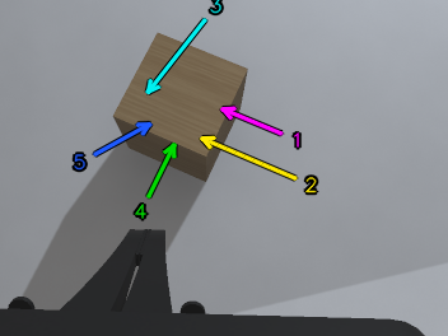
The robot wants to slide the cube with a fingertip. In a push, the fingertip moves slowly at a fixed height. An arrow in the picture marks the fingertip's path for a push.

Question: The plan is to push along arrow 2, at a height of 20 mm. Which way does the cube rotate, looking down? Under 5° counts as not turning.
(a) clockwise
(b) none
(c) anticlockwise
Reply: a
